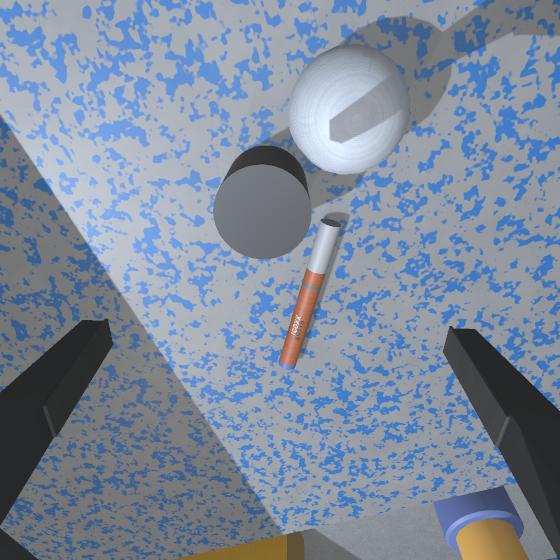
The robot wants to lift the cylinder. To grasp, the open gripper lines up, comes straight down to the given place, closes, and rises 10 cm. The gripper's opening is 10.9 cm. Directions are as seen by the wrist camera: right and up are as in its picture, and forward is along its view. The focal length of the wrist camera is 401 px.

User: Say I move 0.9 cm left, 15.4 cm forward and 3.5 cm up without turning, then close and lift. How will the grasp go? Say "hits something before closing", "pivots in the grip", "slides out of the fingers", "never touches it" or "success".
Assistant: never touches it
